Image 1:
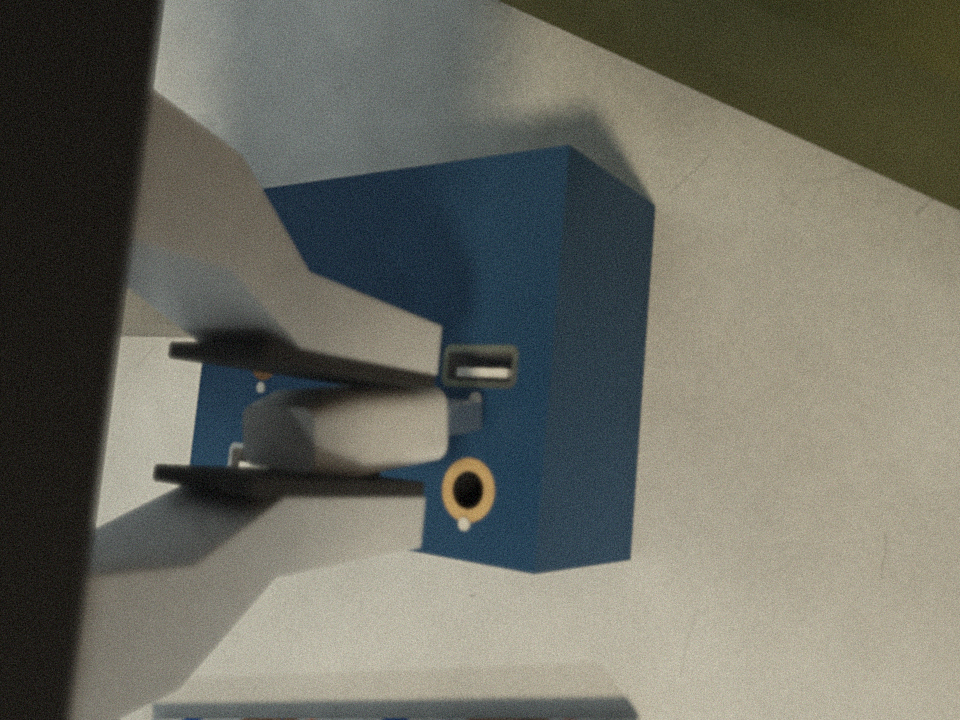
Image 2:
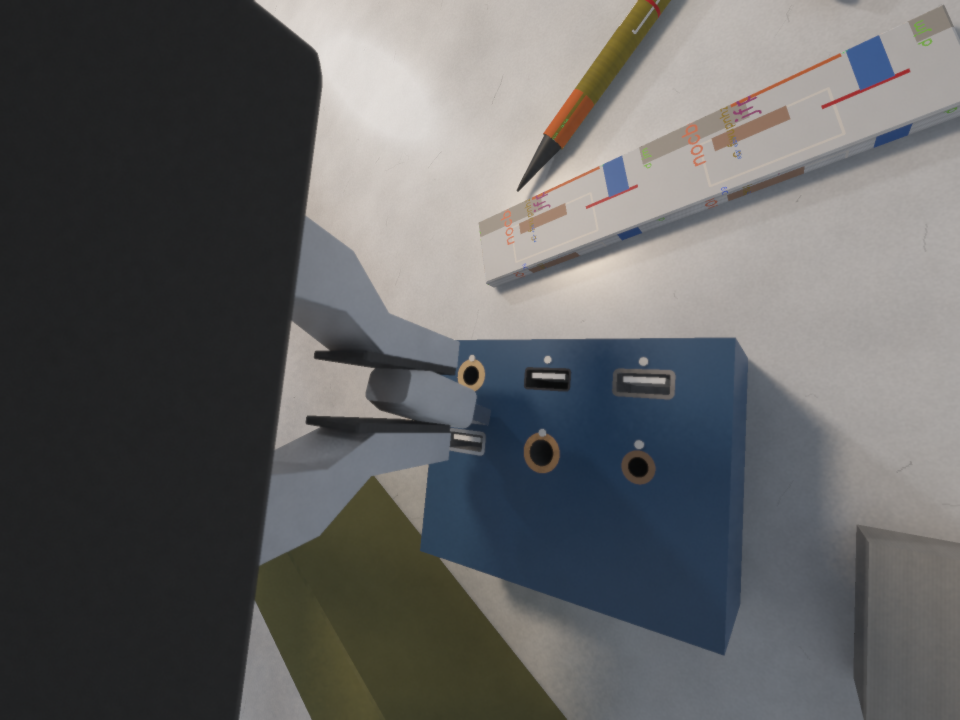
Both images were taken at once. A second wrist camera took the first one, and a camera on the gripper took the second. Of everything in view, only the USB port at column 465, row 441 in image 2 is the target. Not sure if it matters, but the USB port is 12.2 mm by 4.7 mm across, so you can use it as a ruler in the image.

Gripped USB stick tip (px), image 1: (451, 413)
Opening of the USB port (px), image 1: (479, 366)
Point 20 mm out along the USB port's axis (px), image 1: (397, 347)
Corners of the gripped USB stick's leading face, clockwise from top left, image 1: (421, 397), (482, 400), (483, 429), (421, 425)
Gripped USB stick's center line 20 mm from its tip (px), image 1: (363, 425)
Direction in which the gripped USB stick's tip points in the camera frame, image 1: [0.58, -0.04, 0.81]
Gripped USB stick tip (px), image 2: (472, 415)
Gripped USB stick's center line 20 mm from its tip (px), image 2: (429, 400)
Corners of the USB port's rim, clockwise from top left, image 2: (449, 431), (483, 435), (481, 452), (447, 446)
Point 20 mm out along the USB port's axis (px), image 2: (419, 442)
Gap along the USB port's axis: 1.8 mm
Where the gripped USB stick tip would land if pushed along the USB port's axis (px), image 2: (476, 415)
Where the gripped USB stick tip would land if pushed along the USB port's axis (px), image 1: (458, 413)

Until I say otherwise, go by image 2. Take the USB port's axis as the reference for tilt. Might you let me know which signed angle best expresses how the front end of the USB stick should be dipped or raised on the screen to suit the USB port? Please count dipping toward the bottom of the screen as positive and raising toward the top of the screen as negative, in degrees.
-9°

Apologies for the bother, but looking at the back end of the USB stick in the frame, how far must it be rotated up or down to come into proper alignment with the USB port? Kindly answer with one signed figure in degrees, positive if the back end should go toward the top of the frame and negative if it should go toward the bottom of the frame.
-9°

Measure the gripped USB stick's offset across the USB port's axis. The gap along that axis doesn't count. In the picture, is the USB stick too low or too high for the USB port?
It's too high in the picture.

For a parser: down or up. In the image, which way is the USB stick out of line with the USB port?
up

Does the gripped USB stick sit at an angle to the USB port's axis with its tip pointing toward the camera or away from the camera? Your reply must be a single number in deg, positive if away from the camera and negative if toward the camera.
1

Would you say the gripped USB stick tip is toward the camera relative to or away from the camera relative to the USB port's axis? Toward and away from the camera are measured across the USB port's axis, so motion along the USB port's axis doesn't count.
Toward

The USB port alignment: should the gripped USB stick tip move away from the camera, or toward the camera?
Away

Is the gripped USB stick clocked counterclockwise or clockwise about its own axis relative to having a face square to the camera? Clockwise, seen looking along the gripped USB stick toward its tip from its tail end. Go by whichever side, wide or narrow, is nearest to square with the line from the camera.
Counterclockwise
